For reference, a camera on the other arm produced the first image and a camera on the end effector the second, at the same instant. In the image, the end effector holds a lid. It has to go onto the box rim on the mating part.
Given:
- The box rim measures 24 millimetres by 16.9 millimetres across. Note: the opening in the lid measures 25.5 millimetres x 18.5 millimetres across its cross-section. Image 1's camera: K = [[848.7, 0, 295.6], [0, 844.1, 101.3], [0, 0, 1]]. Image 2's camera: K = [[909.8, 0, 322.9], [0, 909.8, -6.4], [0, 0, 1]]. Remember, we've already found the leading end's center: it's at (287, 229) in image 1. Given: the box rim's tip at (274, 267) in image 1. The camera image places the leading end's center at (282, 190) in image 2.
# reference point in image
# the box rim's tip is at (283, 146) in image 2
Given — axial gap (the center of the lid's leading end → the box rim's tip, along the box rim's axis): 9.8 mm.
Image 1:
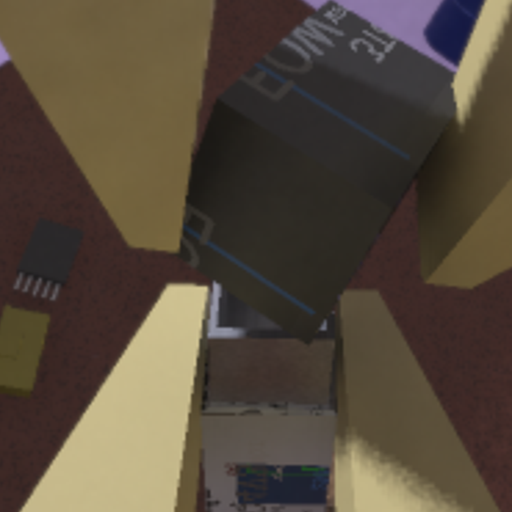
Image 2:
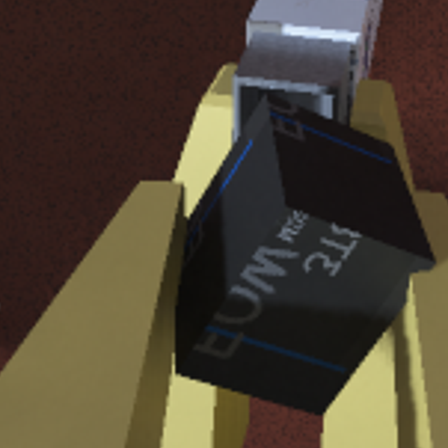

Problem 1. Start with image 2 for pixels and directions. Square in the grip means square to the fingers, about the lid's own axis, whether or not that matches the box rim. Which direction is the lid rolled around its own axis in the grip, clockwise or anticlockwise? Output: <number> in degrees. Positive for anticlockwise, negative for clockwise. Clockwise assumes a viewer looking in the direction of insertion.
-27
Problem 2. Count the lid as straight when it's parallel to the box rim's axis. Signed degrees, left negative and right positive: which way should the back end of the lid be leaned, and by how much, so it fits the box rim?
-16°
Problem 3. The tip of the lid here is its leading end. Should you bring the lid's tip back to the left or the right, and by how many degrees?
The right, 16°
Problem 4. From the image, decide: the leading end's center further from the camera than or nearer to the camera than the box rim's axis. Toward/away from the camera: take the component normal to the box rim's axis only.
further
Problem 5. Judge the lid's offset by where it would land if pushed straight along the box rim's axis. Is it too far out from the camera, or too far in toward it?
Too far out from the camera, 1.0 mm.
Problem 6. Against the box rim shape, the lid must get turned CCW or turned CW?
CCW
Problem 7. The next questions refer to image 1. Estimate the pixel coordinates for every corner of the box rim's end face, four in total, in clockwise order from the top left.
(221, 205), (330, 208), (335, 340), (207, 336)
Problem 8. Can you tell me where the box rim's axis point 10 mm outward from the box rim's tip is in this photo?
(275, 220)
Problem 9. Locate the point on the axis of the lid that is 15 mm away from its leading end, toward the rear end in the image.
(324, 154)
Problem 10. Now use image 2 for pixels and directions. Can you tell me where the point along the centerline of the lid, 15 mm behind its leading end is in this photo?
(294, 258)
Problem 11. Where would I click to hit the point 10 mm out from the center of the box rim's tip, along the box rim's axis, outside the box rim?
(272, 183)
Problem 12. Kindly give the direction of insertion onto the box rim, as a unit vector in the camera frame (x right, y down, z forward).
[0.14, -0.40, 0.91]
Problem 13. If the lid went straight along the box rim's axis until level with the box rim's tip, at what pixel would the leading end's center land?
(293, 154)
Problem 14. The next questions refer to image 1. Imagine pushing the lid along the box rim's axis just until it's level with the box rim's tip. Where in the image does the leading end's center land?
(285, 275)
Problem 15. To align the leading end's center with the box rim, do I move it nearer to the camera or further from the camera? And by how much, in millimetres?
1.3 mm further
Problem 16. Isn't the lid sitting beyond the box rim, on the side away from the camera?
No
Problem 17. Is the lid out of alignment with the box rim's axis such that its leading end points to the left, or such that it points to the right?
left
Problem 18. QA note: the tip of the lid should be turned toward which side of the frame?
Right
